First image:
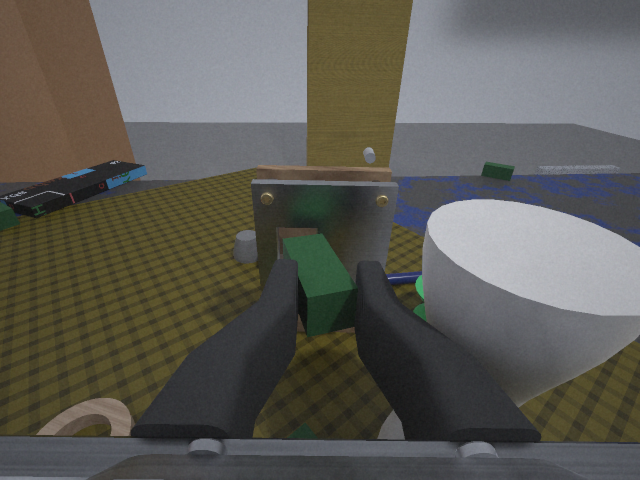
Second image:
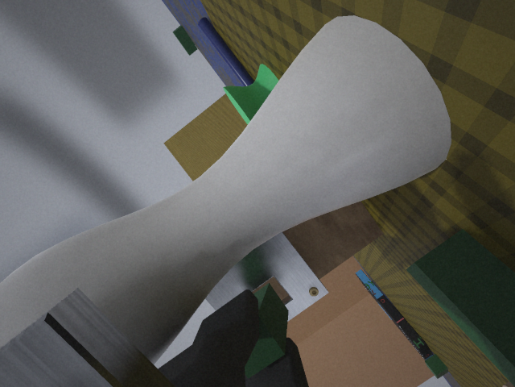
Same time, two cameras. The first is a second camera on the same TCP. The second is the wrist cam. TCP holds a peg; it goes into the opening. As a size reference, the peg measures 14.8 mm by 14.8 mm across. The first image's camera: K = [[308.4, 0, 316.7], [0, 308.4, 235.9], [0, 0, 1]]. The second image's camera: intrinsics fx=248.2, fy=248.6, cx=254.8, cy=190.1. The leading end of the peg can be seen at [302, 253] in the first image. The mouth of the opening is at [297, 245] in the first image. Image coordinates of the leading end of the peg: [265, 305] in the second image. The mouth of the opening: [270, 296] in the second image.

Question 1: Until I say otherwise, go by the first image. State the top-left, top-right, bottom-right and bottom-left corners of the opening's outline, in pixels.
[277, 228], [316, 229], [315, 260], [279, 260]
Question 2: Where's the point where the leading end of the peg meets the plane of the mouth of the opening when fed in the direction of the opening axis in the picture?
[303, 241]
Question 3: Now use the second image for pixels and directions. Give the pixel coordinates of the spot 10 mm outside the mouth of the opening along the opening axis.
[272, 309]
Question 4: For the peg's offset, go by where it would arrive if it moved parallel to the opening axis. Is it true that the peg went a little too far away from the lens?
No
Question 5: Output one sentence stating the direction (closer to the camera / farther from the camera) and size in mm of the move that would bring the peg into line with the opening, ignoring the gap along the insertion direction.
Move it 1.4 mm farther from the camera.
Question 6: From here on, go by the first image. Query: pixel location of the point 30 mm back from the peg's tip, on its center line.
[328, 306]
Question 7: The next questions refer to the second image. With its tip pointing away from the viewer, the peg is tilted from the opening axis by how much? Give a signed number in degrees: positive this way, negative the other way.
14.0
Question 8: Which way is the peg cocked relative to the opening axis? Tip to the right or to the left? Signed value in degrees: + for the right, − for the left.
9.9
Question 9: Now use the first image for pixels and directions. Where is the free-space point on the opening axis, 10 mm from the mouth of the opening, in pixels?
[295, 259]
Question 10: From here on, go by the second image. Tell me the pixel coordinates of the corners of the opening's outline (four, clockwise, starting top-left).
[249, 294], [273, 276], [291, 299], [267, 316]
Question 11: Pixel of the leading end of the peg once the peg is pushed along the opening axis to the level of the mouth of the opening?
[264, 295]
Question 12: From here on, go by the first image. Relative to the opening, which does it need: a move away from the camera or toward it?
away
